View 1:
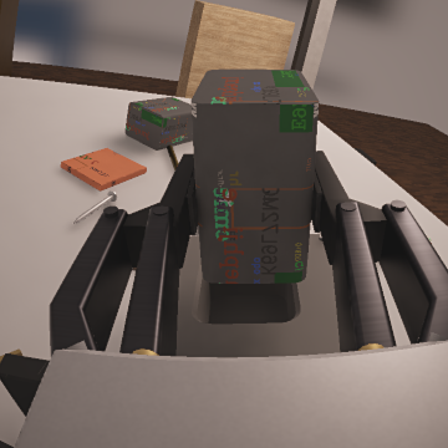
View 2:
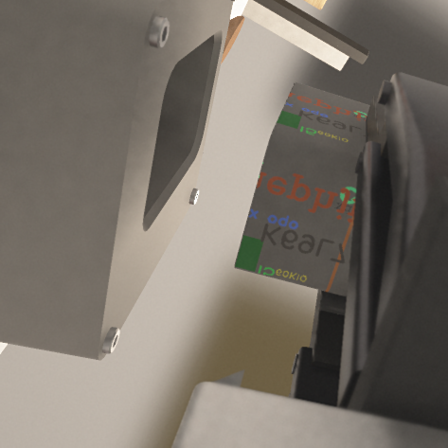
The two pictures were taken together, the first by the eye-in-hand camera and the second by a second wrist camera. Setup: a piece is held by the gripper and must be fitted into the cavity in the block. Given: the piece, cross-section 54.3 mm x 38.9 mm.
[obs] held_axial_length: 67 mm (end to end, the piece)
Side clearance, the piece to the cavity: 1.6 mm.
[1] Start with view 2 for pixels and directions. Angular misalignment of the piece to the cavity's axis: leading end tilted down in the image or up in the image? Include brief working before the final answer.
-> Leading end at [267, 165]
20 mm back along its center line: [335, 184]
If it were straight, that would be at [335, 182]
The difference has a component of 2.2 px down in the image
At about 3.45 px/mm, that's 2.2 / 3.45 = 0.6 mm
Its tail end leans asin(0.6 / 20) = 2° that way, so its leading end points up in the image
Answer: Up
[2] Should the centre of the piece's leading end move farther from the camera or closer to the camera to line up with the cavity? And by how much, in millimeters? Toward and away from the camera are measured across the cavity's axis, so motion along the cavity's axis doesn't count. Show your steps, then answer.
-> View 2: leading end at [267, 165], cavity at [187, 120]
View 1: leading end at [253, 242], cavity at [246, 278]
Let g be the gap along the axis, d the offset away from view 2's camera, and s the offset downward in view 2
s ≈ 6.7 mm
In view 2 it looks 23.8 mm out along the axis: 0.98 g + 0.18 d = 23.8
In view 1 it looks 3.7 mm across the axis (right is positive): 0.42 d + 0.91 s = 3.7
Solving: g = 25.3 mm, d = -5.7 mm
Answer: Farther, 5.7 mm
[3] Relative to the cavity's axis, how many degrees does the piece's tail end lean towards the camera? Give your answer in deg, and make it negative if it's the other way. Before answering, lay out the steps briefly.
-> If it were straight, the piece would be seen about 88° from end-on
It's seen about 88° from end-on
Its tail end leans 88 - 88 = 0°
Answer: 0
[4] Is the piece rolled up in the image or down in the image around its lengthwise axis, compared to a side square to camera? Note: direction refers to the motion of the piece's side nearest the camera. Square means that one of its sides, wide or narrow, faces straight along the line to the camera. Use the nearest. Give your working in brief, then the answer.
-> Across its leading end, its midline runs from [251, 222] to [285, 102]
Square to the camera, that would run from [247, 231] to [287, 100]
So it's rolled about 25° down in the image
Answer: Down
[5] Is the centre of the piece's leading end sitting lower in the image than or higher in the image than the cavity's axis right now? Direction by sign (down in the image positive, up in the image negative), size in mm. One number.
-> 6.7
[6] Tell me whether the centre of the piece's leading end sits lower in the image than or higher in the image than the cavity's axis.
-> Lower
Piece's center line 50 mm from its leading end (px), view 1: [254, 128]
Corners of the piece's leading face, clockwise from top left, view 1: [212, 209], [294, 209], [307, 282], [200, 283]
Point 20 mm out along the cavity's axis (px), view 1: [244, 242]
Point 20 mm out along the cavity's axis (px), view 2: [256, 138]
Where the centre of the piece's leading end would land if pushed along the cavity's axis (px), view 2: [177, 142]
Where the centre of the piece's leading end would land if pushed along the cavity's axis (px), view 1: [254, 288]
